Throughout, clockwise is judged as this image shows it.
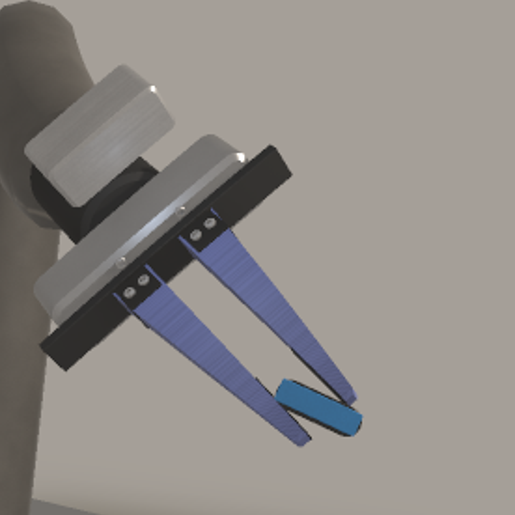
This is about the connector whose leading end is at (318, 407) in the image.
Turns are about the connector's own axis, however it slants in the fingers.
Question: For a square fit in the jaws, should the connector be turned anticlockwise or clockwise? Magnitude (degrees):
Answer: clockwise, 24 deg

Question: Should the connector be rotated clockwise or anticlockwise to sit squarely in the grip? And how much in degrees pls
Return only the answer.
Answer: clockwise, 24 deg
